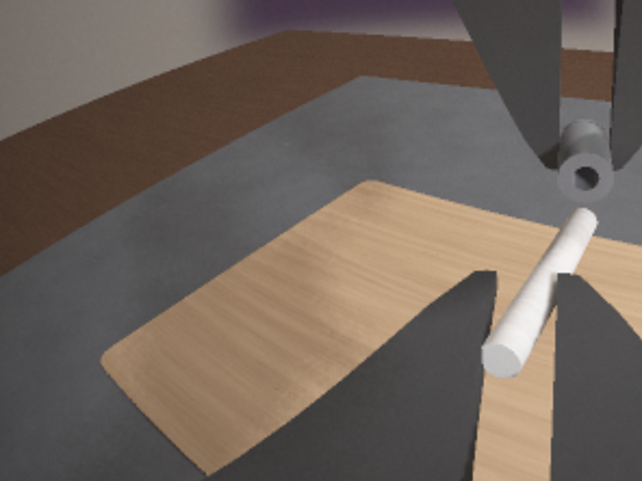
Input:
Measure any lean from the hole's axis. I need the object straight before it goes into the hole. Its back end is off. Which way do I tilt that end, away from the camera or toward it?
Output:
Away from the camera.
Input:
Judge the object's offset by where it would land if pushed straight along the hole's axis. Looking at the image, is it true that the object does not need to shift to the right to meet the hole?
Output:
No
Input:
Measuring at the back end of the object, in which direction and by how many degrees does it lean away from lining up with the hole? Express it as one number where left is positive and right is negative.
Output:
+14.1°
